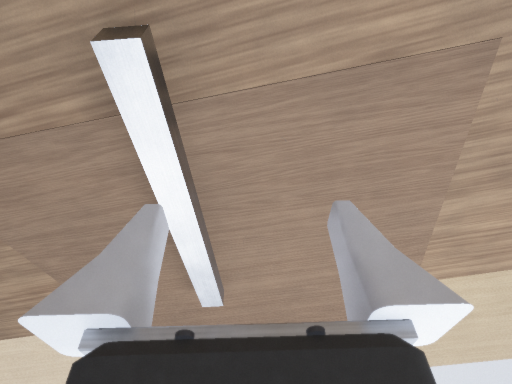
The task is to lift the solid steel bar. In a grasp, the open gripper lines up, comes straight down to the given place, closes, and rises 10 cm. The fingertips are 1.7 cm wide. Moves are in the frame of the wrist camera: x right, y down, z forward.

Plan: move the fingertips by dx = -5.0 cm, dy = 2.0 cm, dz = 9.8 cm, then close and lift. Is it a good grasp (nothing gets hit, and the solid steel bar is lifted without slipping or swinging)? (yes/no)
no

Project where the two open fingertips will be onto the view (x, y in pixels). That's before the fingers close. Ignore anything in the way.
(136, 233) and (229, 231)
